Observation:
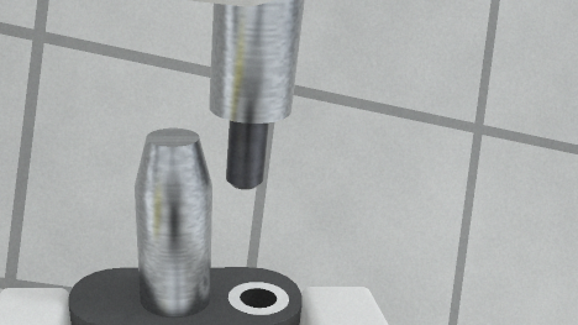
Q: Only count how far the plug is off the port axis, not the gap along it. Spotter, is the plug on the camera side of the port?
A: No
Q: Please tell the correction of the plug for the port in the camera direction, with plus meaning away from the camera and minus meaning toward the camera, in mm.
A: -2.0 mm
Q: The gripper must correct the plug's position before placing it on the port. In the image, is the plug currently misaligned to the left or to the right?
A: To the left
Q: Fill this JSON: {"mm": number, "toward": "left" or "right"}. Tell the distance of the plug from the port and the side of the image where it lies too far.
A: {"mm": 3.2, "toward": "left"}
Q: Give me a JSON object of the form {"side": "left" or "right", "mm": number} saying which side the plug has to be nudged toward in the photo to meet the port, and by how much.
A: {"side": "right", "mm": 3.2}
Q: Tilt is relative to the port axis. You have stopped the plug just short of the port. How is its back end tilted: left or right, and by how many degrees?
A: Right, 2°
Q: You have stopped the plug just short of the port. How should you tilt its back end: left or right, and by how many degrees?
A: Left, 2°
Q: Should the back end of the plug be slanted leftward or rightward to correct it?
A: It should be slanted leftward.
